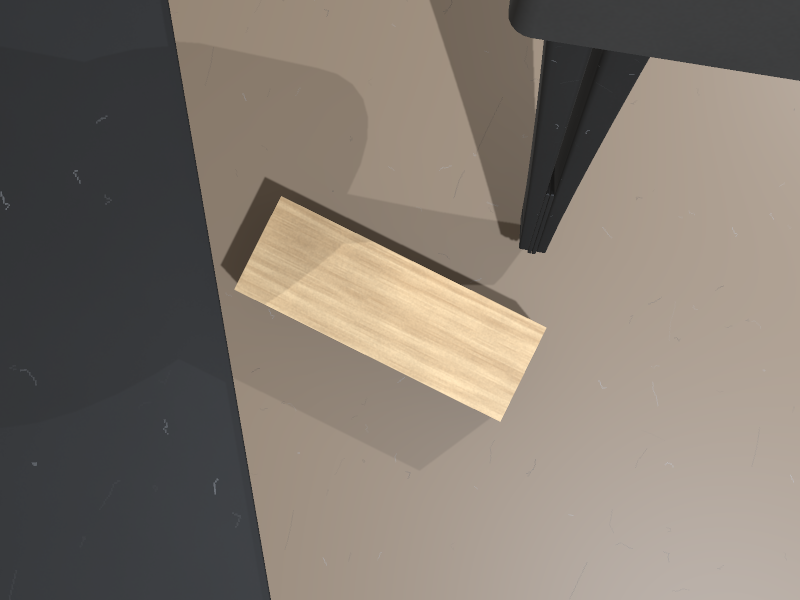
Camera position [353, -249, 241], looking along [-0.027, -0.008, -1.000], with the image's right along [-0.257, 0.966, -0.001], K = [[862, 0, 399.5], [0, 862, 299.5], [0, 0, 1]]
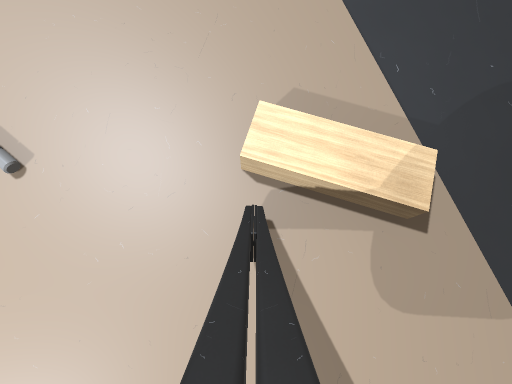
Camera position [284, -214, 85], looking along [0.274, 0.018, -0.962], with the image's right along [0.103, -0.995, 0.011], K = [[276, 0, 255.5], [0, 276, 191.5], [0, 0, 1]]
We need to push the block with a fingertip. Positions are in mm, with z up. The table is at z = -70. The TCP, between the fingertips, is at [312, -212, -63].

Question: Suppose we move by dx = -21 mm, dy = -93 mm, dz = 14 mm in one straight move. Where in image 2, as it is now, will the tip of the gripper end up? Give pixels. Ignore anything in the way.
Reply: [445, 276]

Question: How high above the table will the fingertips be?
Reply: 21 mm

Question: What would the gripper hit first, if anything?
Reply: Nothing
